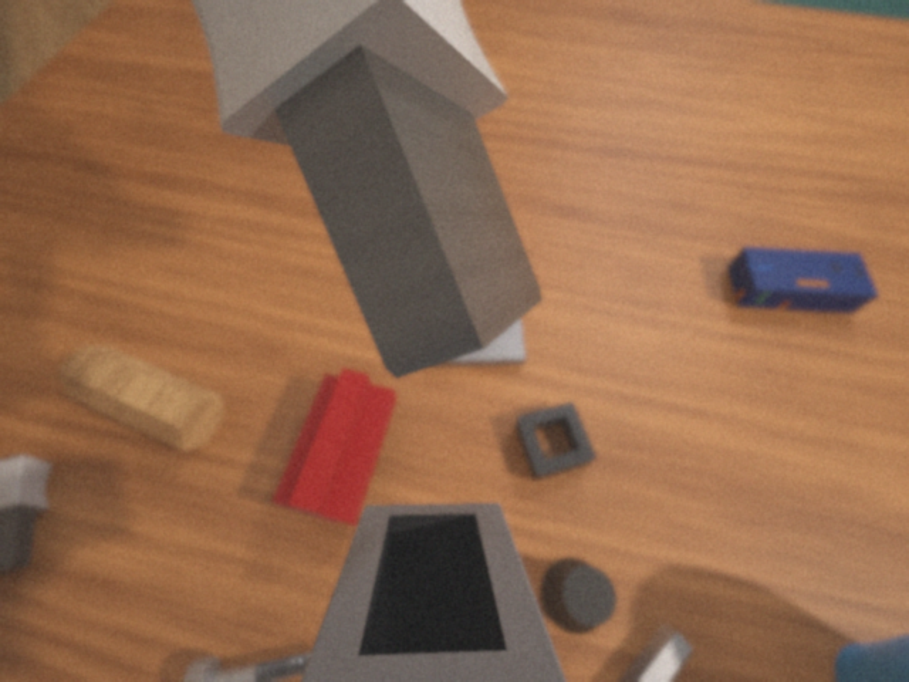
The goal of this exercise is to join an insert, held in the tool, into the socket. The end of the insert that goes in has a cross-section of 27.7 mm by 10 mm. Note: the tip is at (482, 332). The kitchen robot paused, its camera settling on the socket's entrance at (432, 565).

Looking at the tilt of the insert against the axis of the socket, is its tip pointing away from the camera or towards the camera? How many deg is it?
away, 3.5°
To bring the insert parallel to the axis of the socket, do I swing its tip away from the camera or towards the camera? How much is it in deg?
towards, 3.5°
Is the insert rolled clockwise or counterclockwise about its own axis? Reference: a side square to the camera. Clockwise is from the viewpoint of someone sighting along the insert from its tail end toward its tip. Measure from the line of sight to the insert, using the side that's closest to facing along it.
clockwise
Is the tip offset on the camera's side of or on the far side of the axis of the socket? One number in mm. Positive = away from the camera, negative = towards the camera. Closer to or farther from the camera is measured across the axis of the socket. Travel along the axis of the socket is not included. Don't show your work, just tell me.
-3.5
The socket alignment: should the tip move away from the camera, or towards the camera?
away
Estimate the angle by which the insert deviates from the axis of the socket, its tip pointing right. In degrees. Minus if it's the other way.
22.1
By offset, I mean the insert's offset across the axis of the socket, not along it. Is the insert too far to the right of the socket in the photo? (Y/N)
Y
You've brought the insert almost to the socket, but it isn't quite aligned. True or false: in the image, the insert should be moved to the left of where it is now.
True
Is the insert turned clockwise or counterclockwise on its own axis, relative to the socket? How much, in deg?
clockwise, 26.3°
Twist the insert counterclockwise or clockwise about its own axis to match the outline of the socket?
counterclockwise
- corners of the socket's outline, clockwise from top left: (389, 515), (475, 513), (507, 650), (357, 656)
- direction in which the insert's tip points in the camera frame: [0.38, 0.92, 0.09]
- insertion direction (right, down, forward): [0.00, 1.00, 0.04]
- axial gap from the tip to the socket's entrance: 29.5 mm
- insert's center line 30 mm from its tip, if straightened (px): (482, 69)
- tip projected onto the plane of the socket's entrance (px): (482, 580)
